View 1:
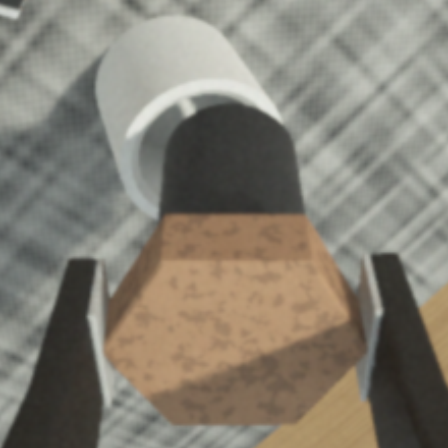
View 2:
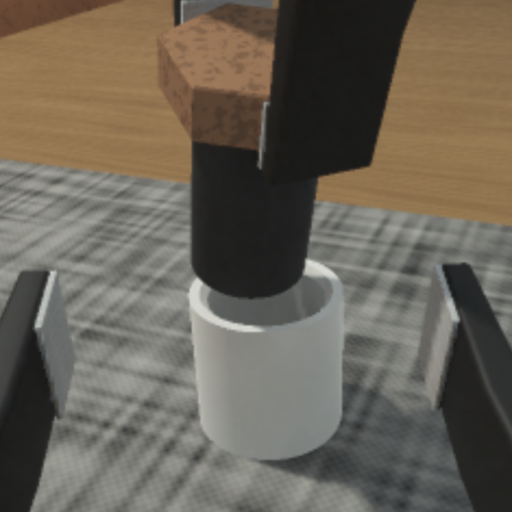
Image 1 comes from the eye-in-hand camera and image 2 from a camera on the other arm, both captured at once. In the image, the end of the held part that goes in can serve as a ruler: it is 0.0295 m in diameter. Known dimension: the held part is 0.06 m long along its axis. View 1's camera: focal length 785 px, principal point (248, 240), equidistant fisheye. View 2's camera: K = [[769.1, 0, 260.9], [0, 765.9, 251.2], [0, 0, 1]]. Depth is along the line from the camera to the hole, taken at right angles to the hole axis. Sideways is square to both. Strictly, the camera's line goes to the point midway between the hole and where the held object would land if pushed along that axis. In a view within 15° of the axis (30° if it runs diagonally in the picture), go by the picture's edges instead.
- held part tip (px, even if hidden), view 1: (230, 156)
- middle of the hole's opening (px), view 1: (204, 156)
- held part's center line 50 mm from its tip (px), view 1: (234, 310)
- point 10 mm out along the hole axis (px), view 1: (215, 179)
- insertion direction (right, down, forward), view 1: [-0.30, -0.59, 0.75]
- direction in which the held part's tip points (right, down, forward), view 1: [-0.03, -0.62, 0.79]
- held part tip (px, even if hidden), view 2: (247, 263)
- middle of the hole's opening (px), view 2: (265, 290)
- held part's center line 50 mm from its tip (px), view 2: (261, 92)
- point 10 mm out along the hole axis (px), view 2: (264, 255)
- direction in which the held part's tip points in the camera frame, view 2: [-0.07, 0.75, 0.66]
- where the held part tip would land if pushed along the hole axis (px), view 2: (248, 285)
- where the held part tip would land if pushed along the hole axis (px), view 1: (222, 142)
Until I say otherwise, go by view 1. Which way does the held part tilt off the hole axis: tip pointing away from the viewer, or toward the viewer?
away
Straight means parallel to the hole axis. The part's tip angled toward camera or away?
away
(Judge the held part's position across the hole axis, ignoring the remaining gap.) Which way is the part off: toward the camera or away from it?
Toward the camera, 1.1 mm.
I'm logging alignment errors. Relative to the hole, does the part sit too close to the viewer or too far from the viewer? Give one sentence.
It sits too close to the viewer.
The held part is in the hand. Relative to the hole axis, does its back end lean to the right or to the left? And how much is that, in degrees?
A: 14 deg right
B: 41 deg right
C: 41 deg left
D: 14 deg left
D
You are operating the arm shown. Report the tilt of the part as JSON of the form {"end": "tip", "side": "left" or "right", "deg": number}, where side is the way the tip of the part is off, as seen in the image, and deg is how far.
{"end": "tip", "side": "right", "deg": 14}
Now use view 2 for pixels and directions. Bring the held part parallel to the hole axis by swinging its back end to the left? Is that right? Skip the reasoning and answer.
yes
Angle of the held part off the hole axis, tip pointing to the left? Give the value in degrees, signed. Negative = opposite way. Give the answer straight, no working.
+6
